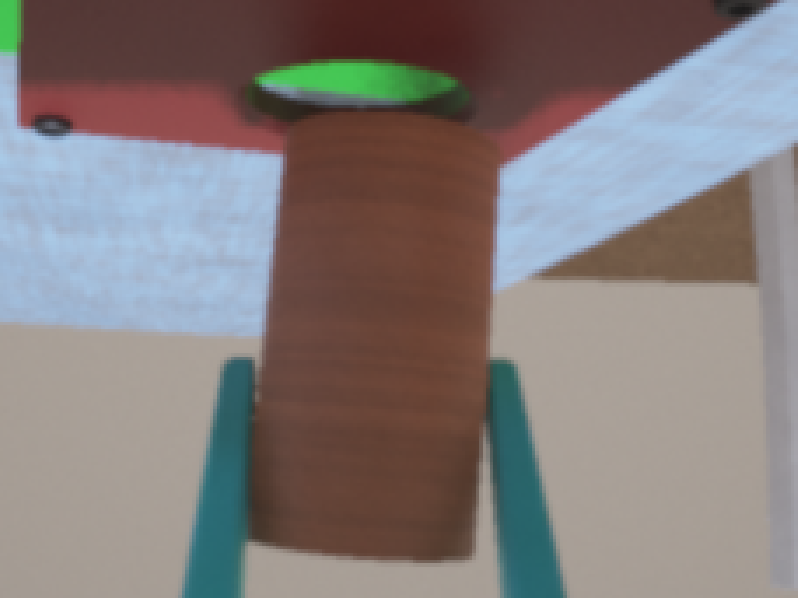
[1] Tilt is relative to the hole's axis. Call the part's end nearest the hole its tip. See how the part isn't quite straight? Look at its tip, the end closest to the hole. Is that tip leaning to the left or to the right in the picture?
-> Right
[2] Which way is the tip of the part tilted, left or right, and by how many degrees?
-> Right, 5 degrees
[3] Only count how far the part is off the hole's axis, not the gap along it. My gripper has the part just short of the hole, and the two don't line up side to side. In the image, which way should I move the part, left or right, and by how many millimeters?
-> Left, 5.2 mm
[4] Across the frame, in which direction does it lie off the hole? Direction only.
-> right
